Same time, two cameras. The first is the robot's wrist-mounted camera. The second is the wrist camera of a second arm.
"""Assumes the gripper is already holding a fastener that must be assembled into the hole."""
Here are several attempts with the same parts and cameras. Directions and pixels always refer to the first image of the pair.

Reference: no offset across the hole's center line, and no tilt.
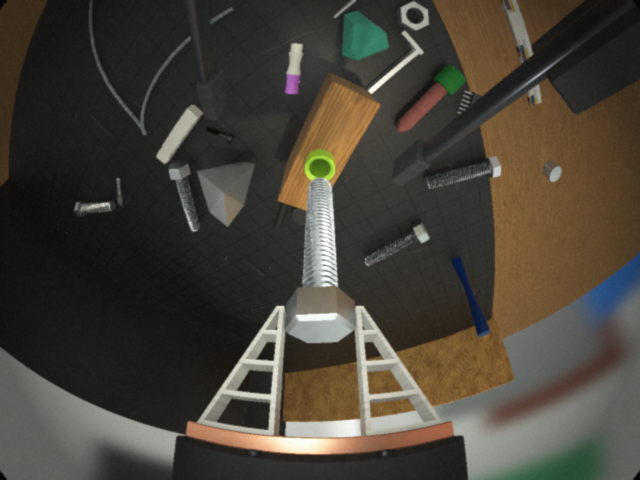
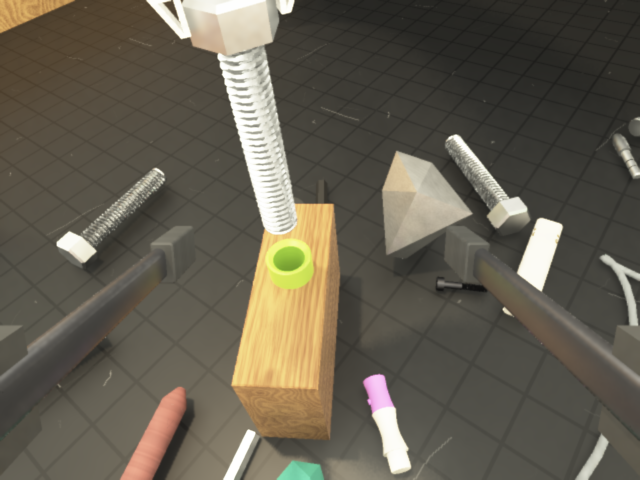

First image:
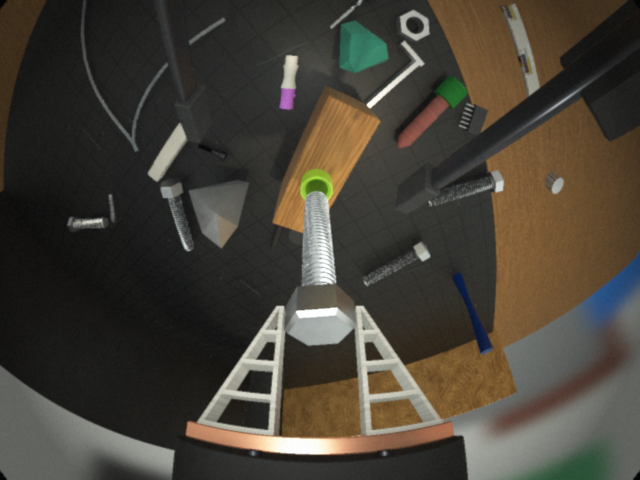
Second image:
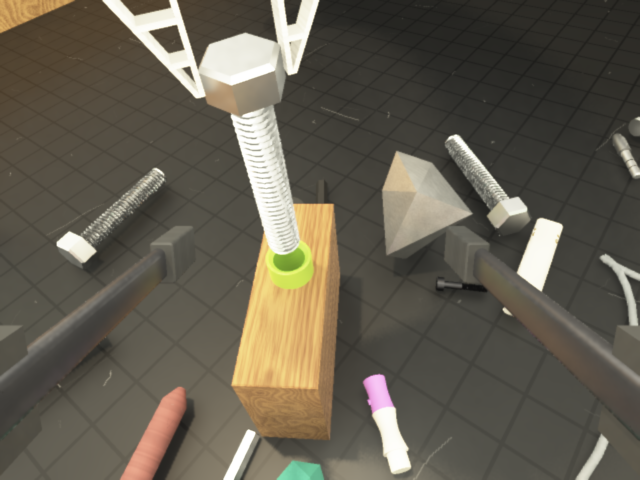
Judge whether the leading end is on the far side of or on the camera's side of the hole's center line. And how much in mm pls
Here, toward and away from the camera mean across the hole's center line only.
4 mm to the far side
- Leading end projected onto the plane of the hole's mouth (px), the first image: [316, 195]
